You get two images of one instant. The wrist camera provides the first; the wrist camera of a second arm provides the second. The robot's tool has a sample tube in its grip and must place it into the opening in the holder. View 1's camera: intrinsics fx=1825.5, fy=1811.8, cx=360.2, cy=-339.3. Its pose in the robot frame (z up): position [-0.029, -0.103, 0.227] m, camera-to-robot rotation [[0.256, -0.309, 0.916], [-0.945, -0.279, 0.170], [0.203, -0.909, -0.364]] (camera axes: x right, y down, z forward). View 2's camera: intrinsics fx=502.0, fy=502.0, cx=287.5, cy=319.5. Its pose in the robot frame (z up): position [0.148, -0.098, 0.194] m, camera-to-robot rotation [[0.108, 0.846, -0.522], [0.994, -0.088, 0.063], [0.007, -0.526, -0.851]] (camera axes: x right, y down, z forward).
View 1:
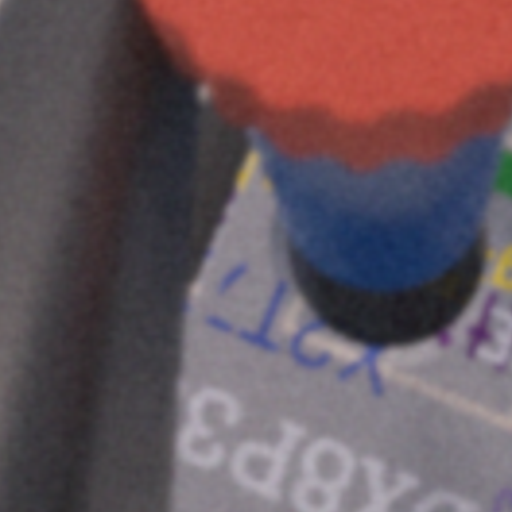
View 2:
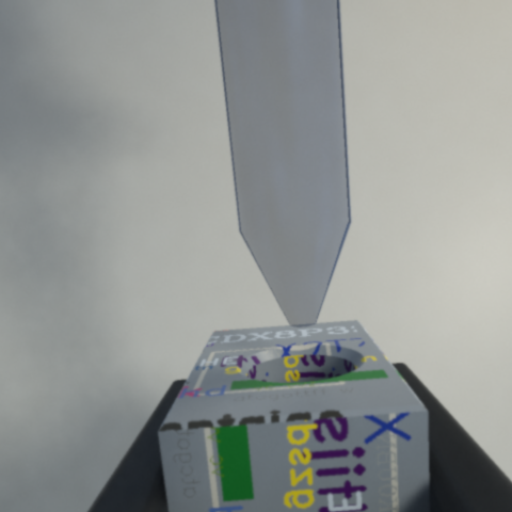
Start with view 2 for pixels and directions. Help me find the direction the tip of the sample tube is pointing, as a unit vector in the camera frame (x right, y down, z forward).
[0.08, 0.97, 0.25]

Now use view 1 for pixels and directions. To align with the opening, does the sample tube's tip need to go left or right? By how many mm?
0.0 mm

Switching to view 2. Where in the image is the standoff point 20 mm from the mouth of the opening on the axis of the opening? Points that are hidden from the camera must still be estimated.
(292, 244)

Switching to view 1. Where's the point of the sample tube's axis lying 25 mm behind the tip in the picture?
(381, 157)

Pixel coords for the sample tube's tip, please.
(384, 208)

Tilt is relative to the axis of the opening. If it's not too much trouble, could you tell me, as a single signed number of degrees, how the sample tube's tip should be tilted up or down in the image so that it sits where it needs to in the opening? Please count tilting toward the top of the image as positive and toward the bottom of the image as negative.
+2°

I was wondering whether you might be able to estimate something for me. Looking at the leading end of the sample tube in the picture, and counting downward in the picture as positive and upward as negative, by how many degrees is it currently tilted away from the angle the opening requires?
+2°

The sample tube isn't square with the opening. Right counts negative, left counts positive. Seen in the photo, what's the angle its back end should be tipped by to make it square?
2°

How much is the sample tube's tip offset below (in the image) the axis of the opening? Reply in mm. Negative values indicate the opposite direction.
-2.0

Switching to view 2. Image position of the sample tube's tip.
(302, 323)

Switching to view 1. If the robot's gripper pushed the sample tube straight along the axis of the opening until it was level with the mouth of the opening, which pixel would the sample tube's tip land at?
(387, 218)

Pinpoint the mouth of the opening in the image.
(387, 240)

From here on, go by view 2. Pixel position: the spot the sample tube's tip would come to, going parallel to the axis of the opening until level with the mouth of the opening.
(305, 364)

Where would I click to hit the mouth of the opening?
(300, 361)

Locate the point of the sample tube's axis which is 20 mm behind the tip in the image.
(292, 199)

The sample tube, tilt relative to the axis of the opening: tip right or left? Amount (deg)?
1° right
